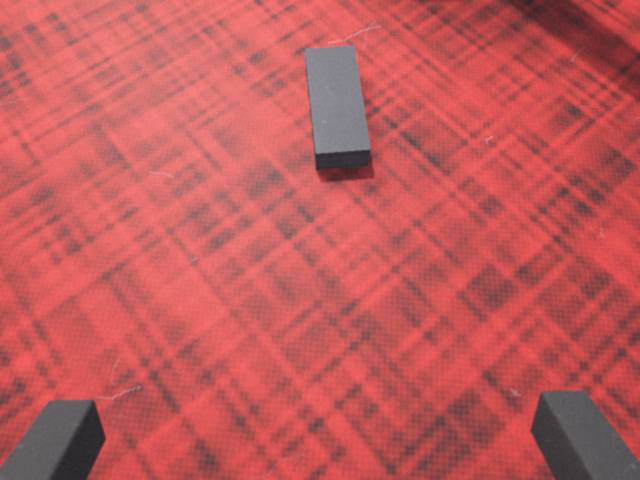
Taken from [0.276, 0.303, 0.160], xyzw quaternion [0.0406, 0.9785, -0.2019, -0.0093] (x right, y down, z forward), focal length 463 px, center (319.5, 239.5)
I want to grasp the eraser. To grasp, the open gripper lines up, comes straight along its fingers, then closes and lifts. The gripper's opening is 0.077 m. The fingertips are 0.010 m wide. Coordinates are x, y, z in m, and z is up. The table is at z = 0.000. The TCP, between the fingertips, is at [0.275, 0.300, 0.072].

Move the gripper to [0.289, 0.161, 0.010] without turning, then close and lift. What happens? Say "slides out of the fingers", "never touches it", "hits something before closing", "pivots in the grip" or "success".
hits something before closing

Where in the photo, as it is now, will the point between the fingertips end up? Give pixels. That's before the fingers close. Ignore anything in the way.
[259, 72]

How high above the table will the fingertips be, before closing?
0.010 m

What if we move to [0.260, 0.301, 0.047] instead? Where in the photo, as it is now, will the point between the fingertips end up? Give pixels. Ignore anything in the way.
[387, 424]

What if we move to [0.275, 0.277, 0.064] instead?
[310, 307]
